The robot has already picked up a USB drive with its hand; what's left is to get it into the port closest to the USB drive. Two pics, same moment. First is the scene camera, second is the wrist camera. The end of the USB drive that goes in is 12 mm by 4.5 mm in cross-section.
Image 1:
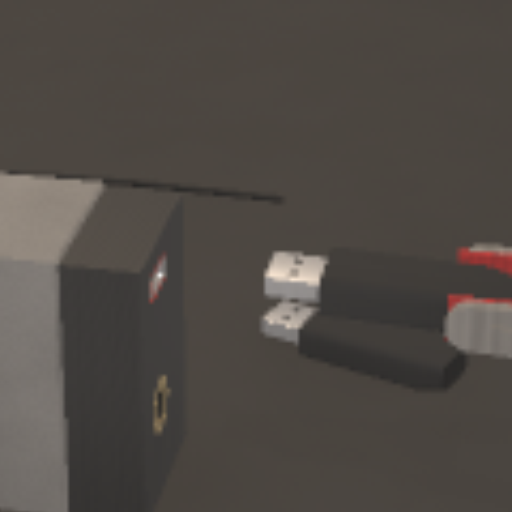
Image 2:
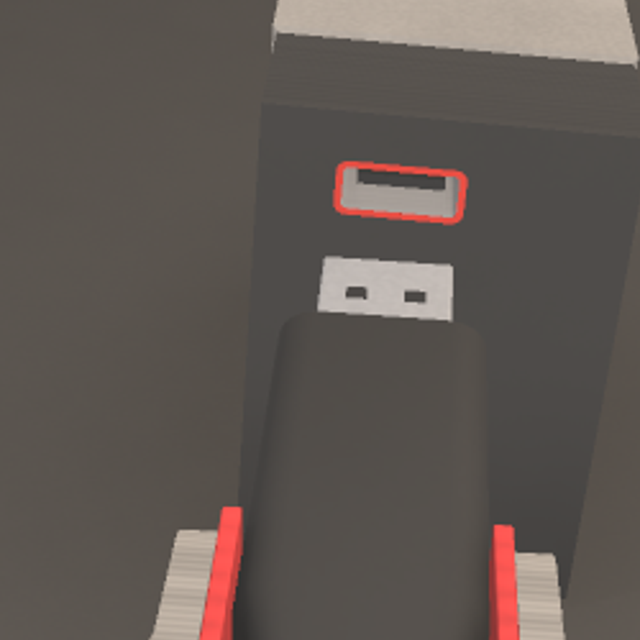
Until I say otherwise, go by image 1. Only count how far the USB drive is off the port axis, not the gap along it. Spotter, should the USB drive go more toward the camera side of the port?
No
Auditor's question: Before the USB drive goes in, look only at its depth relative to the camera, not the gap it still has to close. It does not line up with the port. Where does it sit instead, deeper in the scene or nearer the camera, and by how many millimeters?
Nearer the camera, 3.1 mm
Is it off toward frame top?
Yes
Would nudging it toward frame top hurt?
Yes
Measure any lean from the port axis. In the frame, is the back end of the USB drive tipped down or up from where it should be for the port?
down
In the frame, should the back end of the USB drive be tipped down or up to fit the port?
up
